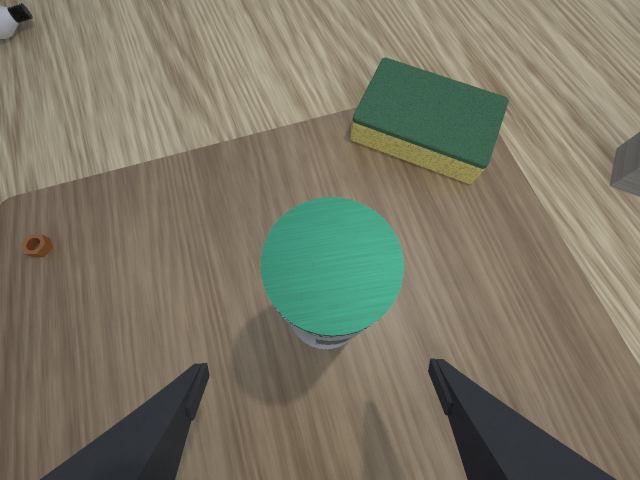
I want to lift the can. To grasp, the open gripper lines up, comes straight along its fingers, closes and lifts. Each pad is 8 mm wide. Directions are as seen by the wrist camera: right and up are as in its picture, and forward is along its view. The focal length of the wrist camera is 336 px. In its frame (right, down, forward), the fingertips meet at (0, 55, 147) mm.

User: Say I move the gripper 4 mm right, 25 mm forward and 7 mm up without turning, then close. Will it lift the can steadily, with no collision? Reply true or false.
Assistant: false
